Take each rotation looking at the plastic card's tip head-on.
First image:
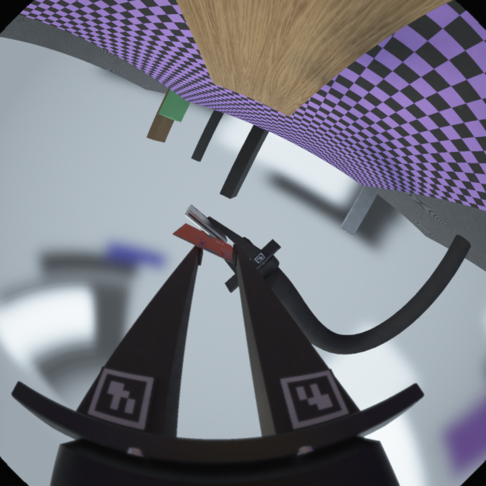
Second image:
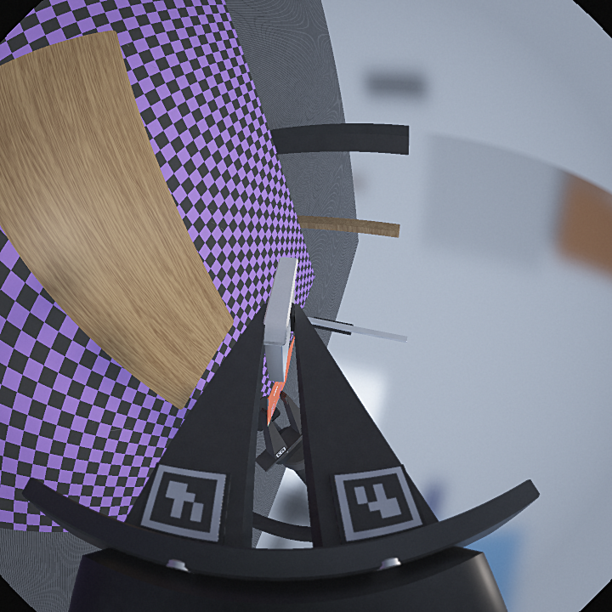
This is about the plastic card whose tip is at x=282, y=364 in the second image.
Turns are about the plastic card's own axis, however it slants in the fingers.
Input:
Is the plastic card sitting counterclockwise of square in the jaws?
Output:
Yes

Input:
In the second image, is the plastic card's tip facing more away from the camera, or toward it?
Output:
Toward

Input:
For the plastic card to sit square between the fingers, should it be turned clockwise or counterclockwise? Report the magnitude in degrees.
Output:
Clockwise, 24 deg
